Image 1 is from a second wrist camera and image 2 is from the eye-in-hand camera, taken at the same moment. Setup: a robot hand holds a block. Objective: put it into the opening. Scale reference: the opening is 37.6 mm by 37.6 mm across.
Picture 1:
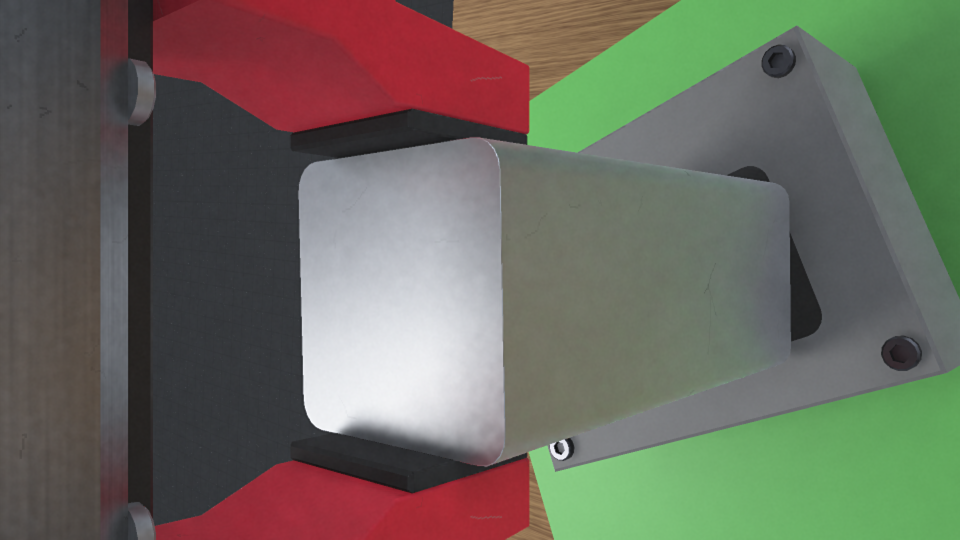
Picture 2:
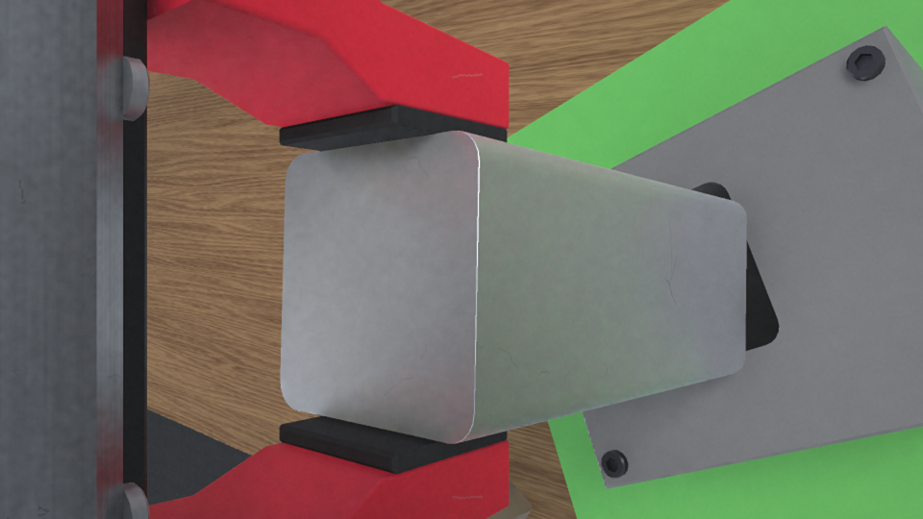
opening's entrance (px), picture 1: (711, 274)
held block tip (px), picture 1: (701, 274)
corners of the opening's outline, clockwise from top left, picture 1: (614, 229), (760, 158), (829, 329), (666, 380)
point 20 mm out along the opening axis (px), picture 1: (668, 275)
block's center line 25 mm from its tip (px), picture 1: (643, 278)
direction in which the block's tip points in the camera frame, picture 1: [0.66, -0.03, 0.75]
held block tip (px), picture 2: (662, 285)
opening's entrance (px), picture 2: (674, 284)
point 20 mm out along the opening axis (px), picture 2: (633, 286)
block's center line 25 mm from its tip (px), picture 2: (607, 285)
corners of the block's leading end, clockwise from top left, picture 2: (591, 207), (747, 199), (745, 376), (589, 360)
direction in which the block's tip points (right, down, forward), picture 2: [0.65, 0.03, 0.76]
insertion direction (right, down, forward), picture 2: [0.65, 0.01, 0.76]
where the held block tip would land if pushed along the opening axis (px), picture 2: (673, 285)
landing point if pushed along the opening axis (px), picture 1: (712, 274)
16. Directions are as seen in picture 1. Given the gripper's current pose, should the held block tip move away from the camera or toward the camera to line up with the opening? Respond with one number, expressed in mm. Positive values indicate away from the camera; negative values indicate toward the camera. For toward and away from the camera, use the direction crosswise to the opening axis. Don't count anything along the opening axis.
0.3
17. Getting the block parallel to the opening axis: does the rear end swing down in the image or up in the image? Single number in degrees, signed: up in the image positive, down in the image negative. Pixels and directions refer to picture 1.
1
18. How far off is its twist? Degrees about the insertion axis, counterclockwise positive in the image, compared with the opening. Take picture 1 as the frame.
-21
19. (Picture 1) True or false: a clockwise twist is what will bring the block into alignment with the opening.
False
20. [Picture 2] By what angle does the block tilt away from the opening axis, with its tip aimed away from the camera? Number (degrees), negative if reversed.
1
